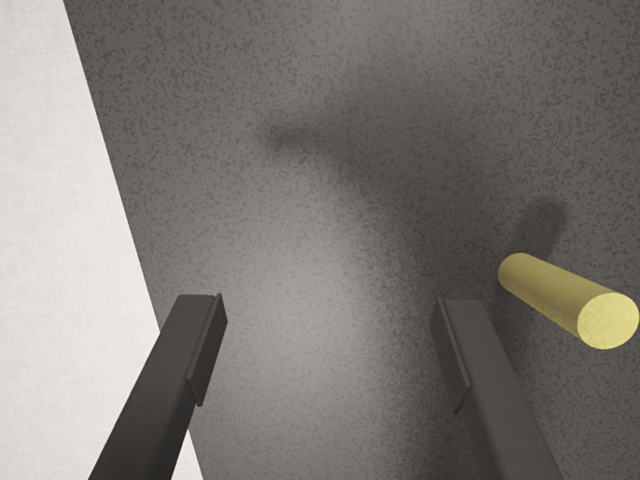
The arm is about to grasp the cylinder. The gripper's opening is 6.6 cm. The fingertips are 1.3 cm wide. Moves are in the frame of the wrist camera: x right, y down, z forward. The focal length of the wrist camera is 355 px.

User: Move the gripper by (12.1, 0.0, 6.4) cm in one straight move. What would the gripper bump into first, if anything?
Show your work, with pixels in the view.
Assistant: Path of the gripper's tip: (327, 309) to (567, 284)
Height above the table: 12.8 cm to 6.2 cm
After 9.7 cm, a finger hits the cylinder at (588, 301).
Answer: The cylinder

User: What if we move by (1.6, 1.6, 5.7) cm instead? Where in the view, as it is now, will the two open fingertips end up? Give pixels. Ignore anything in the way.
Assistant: (289, 319) and (427, 321)

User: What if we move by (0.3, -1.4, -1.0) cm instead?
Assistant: (225, 266) and (454, 270)

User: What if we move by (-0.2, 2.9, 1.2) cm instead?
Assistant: (227, 382) and (414, 387)

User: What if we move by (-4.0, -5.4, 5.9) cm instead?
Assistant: (174, 173) and (309, 174)
